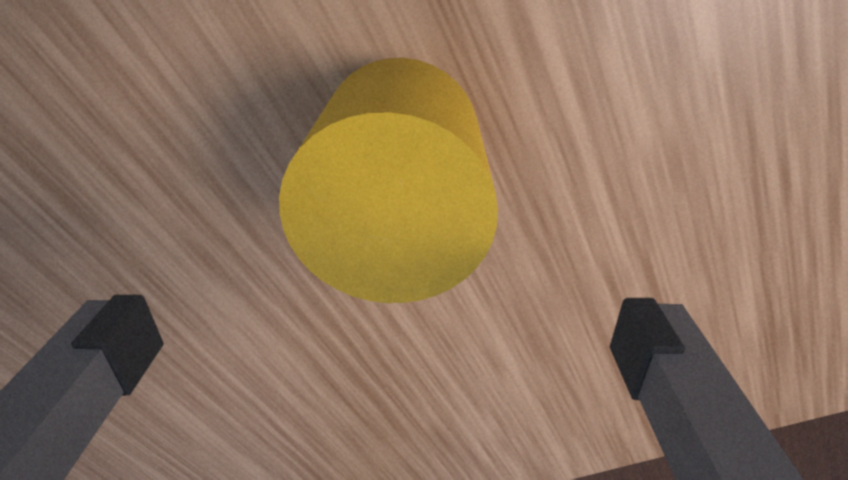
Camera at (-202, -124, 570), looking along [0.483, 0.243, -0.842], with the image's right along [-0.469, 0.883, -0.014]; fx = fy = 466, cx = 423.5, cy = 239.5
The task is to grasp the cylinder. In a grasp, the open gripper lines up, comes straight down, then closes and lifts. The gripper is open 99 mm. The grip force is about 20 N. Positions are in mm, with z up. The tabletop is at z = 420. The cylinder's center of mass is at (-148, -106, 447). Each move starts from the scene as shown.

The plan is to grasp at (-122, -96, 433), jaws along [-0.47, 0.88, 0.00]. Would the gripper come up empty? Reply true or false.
true

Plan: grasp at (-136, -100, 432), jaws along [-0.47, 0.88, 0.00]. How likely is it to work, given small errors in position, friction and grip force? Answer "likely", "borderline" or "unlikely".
likely

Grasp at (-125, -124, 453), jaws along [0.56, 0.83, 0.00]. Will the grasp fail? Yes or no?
Yes

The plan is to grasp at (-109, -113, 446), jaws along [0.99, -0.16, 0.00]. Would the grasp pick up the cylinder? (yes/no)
no

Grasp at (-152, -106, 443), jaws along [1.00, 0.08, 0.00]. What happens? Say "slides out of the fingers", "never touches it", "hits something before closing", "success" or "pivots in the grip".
success

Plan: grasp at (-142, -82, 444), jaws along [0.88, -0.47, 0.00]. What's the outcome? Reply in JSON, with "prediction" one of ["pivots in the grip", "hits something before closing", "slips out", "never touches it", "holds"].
{"prediction": "slips out"}
